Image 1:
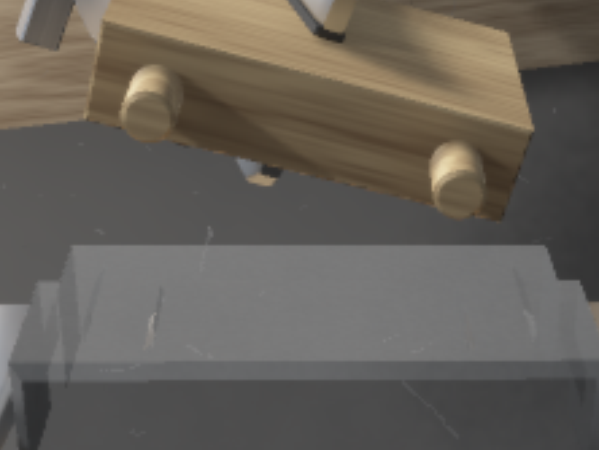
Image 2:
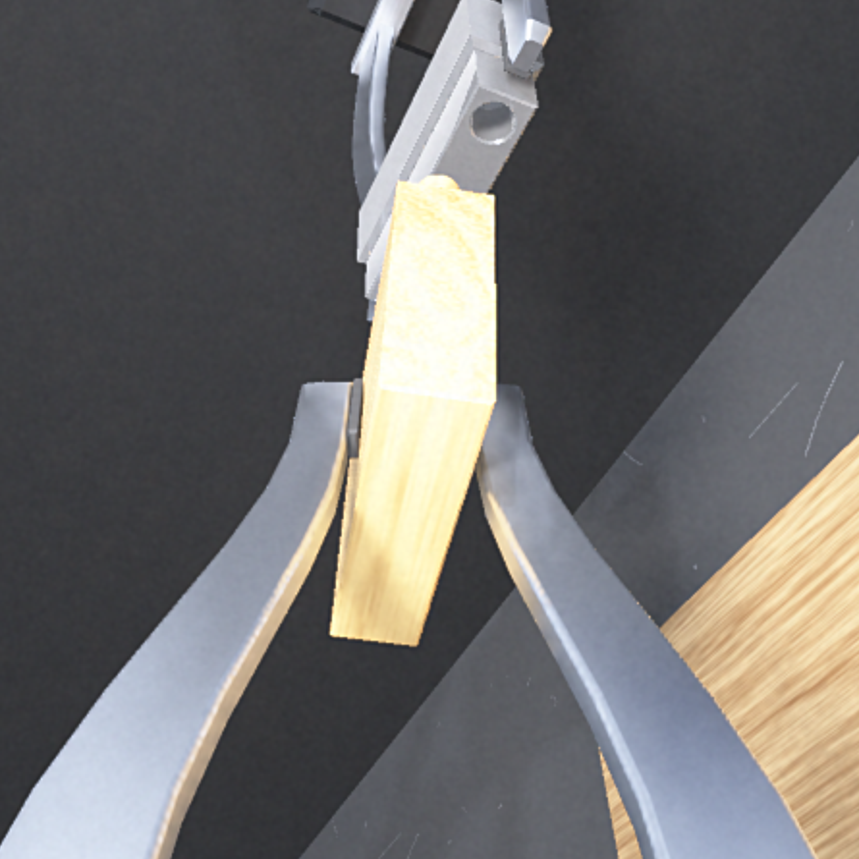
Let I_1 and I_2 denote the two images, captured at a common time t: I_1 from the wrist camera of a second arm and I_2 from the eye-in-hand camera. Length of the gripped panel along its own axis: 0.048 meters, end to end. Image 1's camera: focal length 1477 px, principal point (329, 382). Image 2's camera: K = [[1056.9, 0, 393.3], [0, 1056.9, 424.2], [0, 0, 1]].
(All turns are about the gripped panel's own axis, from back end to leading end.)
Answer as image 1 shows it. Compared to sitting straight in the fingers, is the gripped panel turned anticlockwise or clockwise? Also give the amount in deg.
9° anticlockwise

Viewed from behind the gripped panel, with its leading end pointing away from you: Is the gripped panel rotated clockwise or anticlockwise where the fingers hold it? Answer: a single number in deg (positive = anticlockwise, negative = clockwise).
-9

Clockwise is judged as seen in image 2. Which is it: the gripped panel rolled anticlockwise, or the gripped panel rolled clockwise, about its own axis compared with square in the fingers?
clockwise
